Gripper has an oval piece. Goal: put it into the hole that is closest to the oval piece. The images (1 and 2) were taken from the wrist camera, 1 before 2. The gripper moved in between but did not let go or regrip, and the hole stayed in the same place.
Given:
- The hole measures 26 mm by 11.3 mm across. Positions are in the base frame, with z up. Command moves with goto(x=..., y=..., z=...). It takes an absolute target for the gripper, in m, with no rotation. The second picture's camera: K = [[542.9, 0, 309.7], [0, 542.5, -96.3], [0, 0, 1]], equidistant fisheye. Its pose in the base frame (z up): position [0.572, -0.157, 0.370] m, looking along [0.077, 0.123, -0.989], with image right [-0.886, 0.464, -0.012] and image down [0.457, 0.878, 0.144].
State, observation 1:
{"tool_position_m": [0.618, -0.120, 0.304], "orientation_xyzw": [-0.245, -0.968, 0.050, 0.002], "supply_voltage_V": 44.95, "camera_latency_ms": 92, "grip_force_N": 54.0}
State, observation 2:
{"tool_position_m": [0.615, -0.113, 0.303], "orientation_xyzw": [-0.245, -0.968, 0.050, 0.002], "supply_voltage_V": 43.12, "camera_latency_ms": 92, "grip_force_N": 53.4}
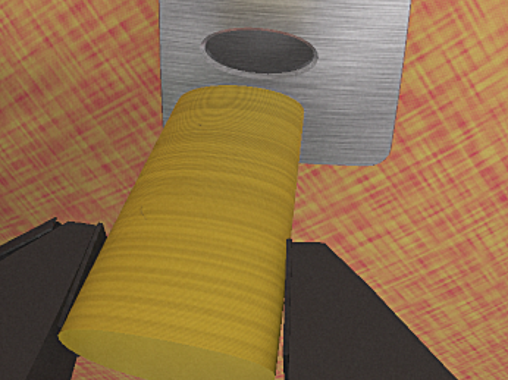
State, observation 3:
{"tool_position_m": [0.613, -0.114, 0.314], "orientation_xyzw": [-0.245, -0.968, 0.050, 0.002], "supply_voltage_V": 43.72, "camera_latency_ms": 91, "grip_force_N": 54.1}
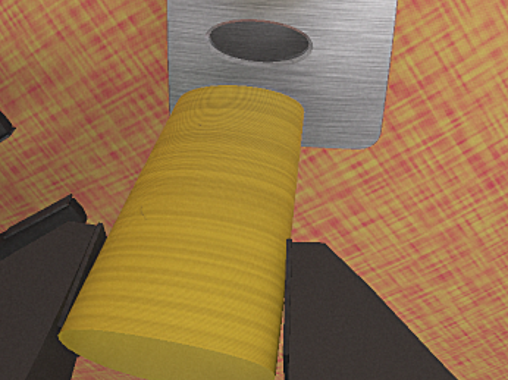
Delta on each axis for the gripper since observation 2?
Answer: [-0.002, -0.001, 0.011]
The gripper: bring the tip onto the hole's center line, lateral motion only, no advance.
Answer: goto(x=0.613, y=-0.114, z=0.314)
